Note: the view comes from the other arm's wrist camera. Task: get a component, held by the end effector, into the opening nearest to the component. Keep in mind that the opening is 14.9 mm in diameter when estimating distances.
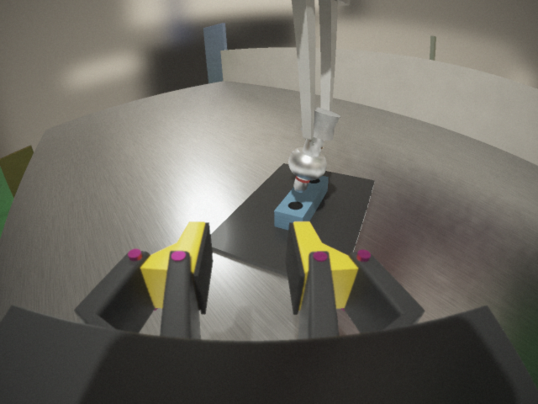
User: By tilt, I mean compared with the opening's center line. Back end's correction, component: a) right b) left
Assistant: b

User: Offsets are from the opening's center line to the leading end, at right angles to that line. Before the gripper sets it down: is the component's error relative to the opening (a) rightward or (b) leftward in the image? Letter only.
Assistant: a

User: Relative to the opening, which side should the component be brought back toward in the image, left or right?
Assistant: Left

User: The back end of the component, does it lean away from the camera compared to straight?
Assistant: Yes
